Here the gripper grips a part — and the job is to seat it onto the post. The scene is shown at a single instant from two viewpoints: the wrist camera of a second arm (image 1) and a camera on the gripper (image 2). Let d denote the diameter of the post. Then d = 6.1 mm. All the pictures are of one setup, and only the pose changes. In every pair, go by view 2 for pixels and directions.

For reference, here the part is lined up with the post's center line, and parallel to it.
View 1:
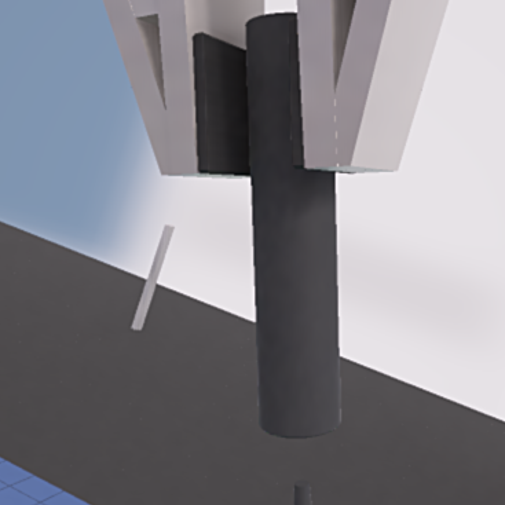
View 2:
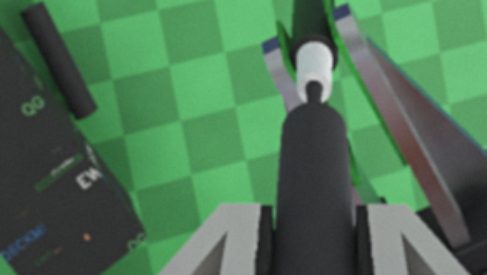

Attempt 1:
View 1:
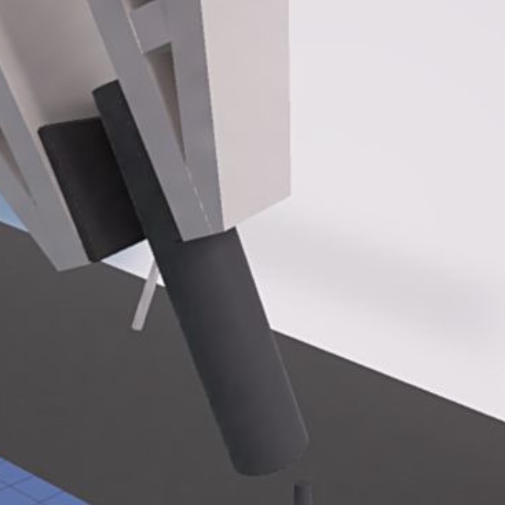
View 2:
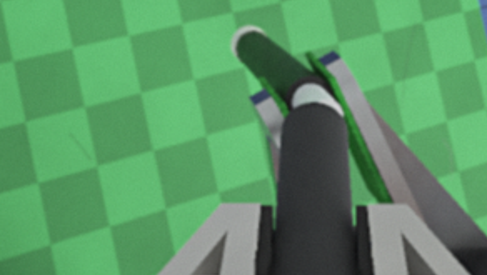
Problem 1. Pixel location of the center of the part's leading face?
(314, 131)
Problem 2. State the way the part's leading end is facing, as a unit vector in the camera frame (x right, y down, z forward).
[0.01, -0.25, 0.97]
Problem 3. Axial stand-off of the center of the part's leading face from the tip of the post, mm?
3.0 mm
